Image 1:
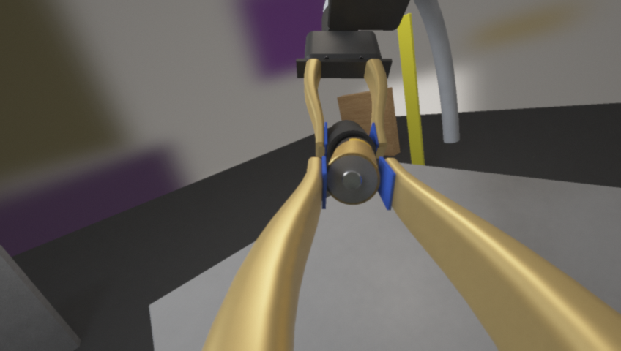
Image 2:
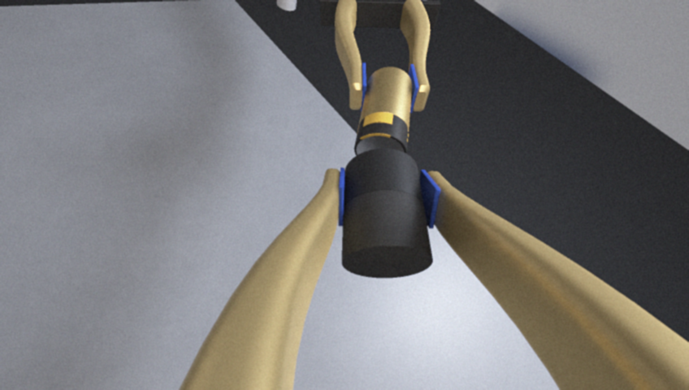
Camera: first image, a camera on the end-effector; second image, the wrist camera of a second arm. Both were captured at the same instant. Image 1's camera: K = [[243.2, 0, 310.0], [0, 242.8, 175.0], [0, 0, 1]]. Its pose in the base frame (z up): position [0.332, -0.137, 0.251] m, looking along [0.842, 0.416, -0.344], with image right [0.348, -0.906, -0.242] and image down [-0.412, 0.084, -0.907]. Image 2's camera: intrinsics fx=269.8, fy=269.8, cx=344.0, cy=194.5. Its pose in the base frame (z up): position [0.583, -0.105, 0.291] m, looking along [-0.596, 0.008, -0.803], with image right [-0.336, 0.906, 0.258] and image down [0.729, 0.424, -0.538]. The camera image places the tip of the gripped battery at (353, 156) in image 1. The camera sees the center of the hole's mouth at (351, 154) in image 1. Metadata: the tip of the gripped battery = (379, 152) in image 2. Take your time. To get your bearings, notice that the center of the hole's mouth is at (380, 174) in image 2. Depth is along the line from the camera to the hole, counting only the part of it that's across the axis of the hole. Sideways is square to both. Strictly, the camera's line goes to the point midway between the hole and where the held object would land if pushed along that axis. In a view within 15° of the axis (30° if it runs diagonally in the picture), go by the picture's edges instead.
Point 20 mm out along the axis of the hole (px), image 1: (355, 163)
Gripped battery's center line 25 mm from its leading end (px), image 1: (353, 166)
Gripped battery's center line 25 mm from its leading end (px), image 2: (385, 117)
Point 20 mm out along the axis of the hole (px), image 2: (378, 143)
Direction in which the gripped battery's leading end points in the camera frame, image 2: [-0.18, 0.85, -0.50]
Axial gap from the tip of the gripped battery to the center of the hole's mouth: 11.8 mm
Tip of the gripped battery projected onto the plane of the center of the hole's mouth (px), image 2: (381, 171)
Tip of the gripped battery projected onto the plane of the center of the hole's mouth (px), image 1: (351, 151)

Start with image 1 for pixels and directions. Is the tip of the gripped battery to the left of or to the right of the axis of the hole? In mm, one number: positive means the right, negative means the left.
0.9

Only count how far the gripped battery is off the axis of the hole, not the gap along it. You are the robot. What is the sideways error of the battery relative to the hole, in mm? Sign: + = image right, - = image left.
+0.9 mm

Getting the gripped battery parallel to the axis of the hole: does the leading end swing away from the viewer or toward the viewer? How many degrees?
8° toward

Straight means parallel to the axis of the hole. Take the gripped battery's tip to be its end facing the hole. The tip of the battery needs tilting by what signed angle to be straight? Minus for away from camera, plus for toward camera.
+8°

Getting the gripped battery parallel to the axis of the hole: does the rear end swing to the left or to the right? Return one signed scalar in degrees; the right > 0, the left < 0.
6

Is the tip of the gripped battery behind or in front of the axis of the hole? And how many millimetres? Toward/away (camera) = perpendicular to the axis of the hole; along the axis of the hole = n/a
1.9 mm in front

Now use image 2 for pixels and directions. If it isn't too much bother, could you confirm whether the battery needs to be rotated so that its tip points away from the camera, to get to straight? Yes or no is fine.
No

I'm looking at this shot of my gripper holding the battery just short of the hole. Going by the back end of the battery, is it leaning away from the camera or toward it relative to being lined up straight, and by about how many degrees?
Toward the camera, 3°
